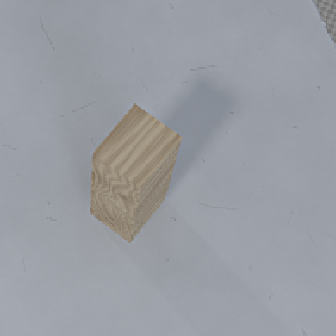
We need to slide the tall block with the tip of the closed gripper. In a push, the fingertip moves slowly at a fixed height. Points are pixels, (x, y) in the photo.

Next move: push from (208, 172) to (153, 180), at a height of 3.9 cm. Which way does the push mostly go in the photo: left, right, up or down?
left

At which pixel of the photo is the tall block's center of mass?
(132, 178)

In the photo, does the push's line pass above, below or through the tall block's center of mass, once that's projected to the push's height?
Through it

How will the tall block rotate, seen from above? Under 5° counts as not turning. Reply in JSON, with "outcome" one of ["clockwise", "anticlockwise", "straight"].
{"outcome": "straight"}
